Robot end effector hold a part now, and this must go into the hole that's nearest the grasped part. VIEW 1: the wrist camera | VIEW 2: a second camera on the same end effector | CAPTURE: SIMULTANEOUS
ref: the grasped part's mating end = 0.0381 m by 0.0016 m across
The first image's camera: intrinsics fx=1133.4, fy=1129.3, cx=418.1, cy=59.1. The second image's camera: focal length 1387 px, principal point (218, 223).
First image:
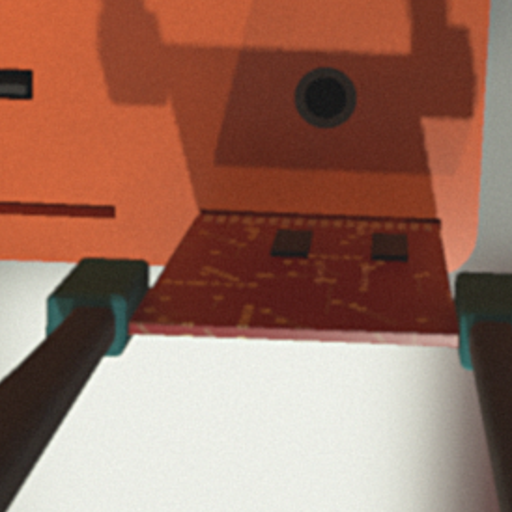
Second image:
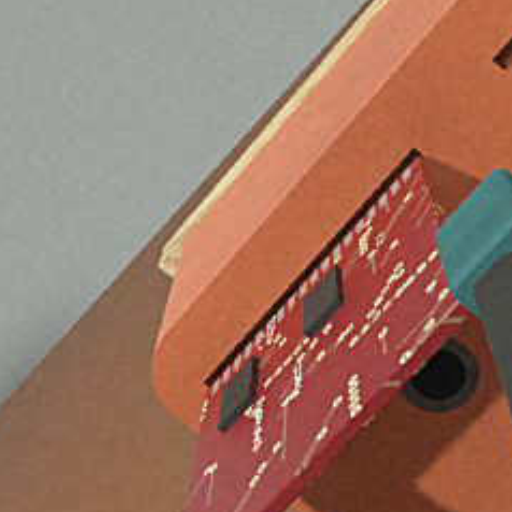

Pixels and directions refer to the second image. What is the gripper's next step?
It's lined up and straight, so push it straight in.
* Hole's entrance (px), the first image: (320, 220)
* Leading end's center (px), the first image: (318, 224)
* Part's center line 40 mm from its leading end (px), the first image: (299, 311)
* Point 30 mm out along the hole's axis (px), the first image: (308, 278)
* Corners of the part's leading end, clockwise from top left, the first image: (197, 214), (439, 224), (438, 233), (197, 224)
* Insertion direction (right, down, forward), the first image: [-0.03, -0.12, 0.99]
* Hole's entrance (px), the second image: (312, 274)
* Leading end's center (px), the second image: (314, 281)
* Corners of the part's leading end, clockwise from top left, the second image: (417, 156), (427, 165), (217, 398), (206, 390)
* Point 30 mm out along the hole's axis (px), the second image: (314, 373)
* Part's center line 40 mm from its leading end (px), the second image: (314, 426)
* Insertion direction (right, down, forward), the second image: [0.06, -0.29, 0.96]
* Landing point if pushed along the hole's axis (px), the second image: (314, 273)
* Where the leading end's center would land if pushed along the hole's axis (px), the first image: (319, 219)

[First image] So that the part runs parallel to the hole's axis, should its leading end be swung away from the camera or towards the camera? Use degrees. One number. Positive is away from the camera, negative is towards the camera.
0.4
